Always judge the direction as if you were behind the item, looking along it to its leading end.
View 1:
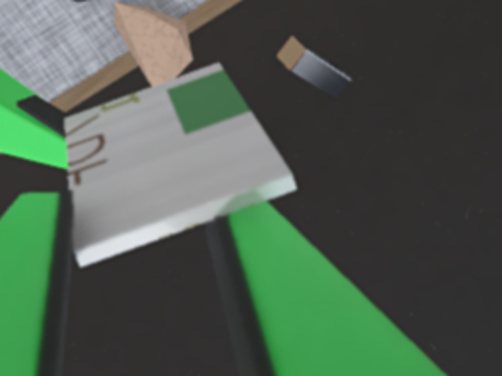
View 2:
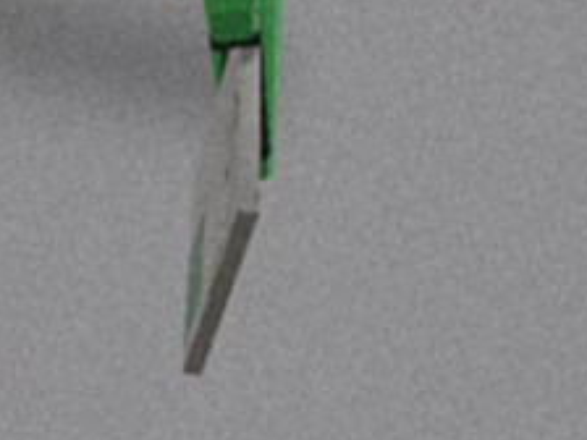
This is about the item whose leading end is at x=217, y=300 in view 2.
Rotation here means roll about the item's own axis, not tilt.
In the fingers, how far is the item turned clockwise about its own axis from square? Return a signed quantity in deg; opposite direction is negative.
-19.4
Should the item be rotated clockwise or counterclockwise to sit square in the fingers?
clockwise
